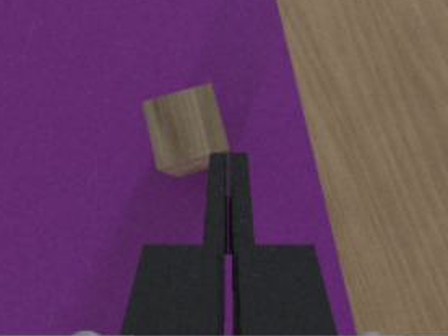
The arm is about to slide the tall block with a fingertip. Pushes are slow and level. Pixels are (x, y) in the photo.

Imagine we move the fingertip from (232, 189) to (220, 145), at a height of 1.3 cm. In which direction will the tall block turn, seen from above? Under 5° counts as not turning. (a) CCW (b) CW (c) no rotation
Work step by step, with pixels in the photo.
In the photo, it goes mostly up.
The center of mass is at (192, 136). Projected to the push's height, it's at (196, 143).
The push's line passes right of the center of mass.
Pushing up, right of the center of mass, turns it counterclockwise.
Answer: a
